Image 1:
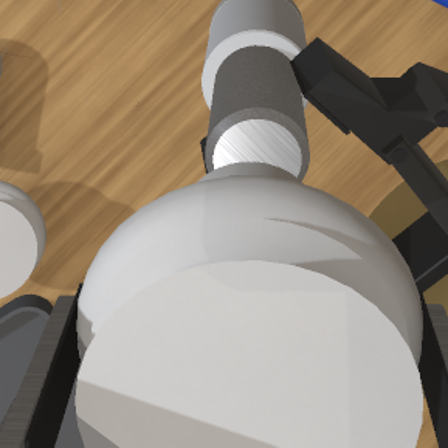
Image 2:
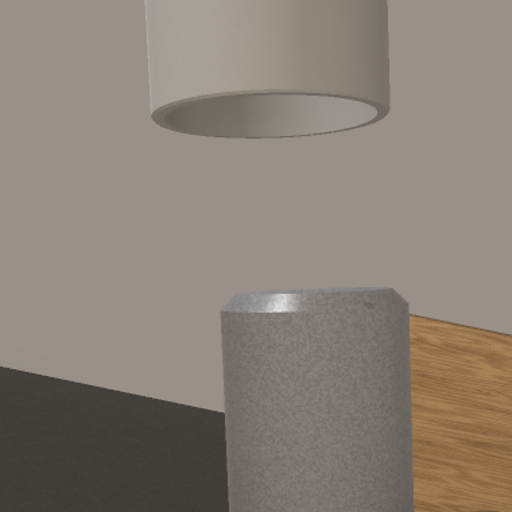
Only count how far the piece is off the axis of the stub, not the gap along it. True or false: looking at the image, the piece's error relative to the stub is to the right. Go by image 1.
False

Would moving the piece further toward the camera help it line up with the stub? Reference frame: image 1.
Yes

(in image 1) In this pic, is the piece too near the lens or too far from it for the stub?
Too far
